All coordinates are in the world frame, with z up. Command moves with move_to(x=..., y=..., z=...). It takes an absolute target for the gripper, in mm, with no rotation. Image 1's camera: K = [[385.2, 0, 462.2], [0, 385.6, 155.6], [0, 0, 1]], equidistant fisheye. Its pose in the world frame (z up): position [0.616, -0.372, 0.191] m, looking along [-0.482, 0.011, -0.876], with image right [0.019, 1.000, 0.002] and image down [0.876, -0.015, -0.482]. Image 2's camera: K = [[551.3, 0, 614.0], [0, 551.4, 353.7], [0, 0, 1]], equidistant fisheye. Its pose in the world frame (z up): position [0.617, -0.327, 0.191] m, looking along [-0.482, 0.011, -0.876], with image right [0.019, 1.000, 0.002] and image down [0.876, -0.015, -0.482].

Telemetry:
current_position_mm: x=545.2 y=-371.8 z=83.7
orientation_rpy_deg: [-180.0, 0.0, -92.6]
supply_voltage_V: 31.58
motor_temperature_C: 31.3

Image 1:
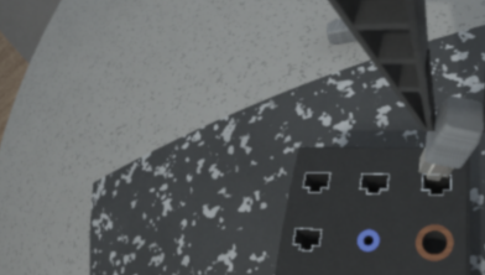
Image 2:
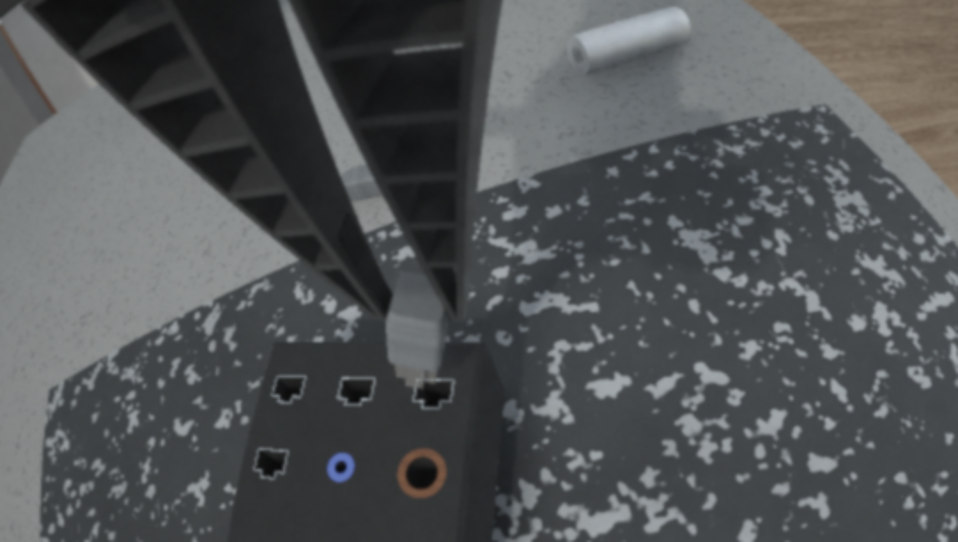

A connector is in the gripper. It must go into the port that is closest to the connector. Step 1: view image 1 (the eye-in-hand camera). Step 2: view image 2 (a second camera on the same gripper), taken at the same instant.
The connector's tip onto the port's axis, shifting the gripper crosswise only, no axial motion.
move_to(x=544.3, y=-371.5, z=83.7)
